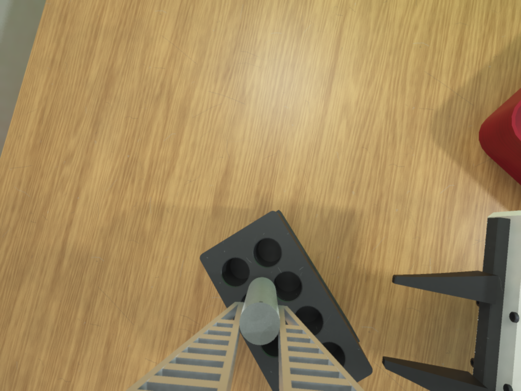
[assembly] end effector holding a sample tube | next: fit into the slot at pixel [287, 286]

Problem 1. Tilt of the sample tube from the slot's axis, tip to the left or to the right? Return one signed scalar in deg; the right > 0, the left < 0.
-5
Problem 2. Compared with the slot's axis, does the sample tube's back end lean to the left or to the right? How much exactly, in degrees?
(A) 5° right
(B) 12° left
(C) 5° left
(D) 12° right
A
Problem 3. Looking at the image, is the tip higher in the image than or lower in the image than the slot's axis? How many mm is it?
Lower, 2.7 mm
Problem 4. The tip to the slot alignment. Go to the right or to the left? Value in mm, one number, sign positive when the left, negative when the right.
-15.5
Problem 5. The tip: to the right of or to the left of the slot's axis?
Left
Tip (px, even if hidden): [261, 291]
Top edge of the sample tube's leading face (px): [261, 278]
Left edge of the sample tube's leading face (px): [249, 291]
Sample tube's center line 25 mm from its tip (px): [261, 302]
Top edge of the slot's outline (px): [287, 271]
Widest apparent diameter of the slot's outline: 30 px
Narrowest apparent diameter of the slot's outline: 28 px
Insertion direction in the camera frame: [0.12, 0.10, 0.99]
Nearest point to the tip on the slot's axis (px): [287, 287]
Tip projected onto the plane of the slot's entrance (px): [262, 290]
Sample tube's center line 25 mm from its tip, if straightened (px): [256, 302]
